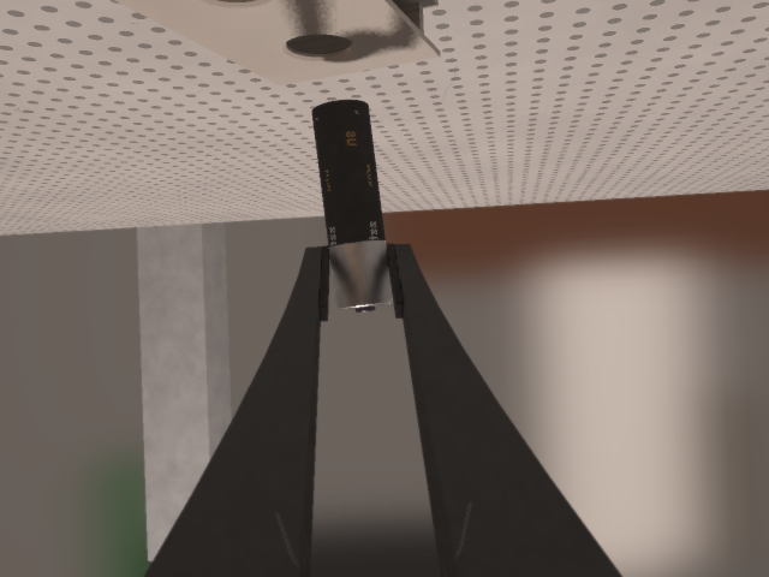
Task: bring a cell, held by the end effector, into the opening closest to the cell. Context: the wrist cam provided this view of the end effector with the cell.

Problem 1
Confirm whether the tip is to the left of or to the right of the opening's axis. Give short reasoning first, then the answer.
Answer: Tip at [340, 107], opening at [319, 48]
Gap along the axis ≈ 13.2 mm
Pushed straight in, it lands at [338, 54]
Its miss has a component of 18.2 px right
Scale that way ≈ 4.07 px/mm
Offset = 18.2 / 4.07 = 4.5 mm
Answer: Right

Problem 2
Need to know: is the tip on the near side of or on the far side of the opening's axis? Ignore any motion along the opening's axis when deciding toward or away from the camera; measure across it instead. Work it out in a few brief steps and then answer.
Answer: Tip at [340, 107], opening at [319, 48]
Gap along the axis ≈ 13.2 mm
Pushed straight in, it lands at [338, 54]
Its miss has a component of 6.4 px to the far side
Scale that way ≈ 1.48 px/mm
Offset = 6.4 / 1.48 = 4.3 mm
Answer: Far side

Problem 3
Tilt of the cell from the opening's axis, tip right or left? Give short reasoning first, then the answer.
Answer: Tip at [340, 107]
50 mm back along its center line: [364, 306]
If it were straight, that would be at [347, 307]
The difference has a component of 17.7 px right
At about 4.02 px/mm, that's 17.7 / 4.02 = 4.4 mm
Its back end leans asin(4.4 / 50) = 5° that way, so its tip points left
Answer: Left
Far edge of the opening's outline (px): [320, 60]
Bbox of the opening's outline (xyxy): [286, 35, 353, 60]
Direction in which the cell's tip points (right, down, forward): [-0.12, -0.99, 0.01]
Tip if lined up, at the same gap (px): [321, 102]
